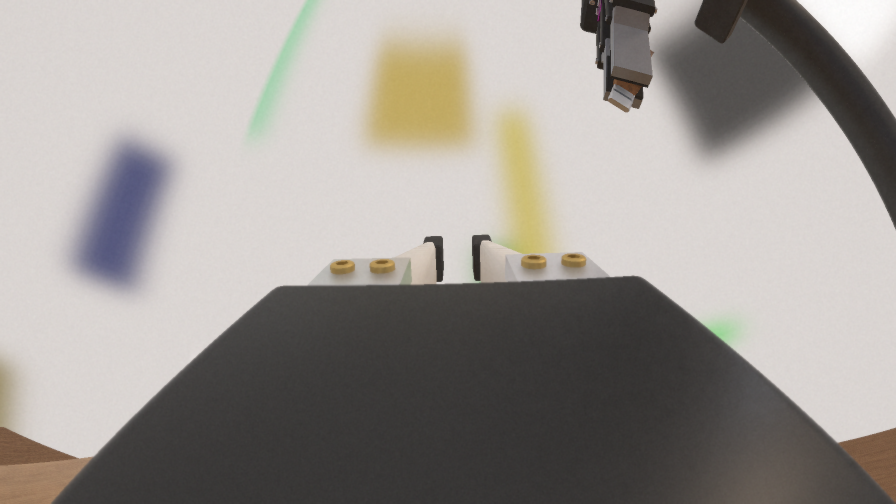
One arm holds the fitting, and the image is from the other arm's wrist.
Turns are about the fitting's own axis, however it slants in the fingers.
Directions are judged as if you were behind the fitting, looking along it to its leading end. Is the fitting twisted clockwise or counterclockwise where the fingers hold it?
Counterclockwise
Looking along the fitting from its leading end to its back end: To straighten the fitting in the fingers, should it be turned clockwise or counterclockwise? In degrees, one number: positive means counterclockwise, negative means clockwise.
11
